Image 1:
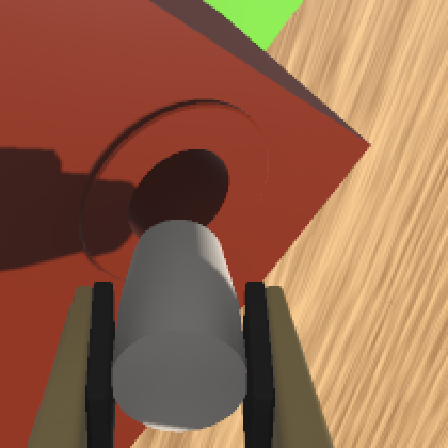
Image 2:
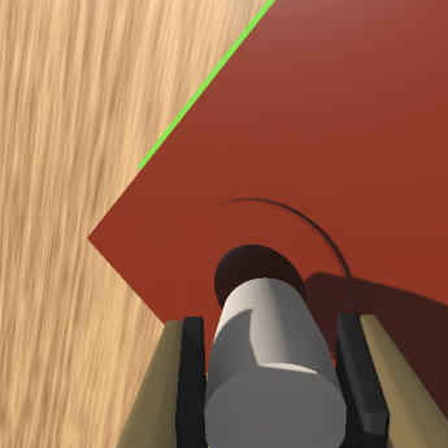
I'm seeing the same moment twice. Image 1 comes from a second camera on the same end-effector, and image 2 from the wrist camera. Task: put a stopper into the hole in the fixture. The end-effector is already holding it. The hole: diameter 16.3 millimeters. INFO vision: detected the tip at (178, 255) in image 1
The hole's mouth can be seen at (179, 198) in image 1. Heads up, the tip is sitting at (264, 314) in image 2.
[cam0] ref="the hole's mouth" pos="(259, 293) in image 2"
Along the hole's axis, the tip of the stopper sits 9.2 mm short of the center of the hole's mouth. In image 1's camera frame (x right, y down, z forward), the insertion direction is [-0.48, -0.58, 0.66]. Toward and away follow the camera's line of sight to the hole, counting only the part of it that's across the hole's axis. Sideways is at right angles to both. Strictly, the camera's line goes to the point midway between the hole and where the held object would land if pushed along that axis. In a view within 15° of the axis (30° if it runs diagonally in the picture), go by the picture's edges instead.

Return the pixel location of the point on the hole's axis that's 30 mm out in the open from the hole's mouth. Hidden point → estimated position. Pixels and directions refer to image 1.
(294, 326)

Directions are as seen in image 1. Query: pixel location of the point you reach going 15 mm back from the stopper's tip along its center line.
(178, 326)

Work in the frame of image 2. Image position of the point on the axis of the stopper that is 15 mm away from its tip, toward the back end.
(270, 373)

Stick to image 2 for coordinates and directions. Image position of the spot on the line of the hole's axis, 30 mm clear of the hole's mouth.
(154, 383)

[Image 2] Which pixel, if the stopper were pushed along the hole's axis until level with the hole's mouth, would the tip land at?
(290, 290)

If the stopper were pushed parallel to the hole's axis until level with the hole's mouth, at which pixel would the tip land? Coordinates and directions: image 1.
(146, 217)

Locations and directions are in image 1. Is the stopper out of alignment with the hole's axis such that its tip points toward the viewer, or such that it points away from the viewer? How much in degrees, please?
Away, 18.6 degrees

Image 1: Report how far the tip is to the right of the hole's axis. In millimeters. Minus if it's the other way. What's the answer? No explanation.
-5.3

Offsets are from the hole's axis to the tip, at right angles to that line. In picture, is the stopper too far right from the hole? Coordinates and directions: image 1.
No

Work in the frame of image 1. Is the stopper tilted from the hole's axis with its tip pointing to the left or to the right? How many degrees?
Right, 22.4 degrees

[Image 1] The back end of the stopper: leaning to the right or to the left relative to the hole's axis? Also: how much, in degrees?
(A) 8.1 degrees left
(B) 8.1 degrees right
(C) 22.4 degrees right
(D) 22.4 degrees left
D

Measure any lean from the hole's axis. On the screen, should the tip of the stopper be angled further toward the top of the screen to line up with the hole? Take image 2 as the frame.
No

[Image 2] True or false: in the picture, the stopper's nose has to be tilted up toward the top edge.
False
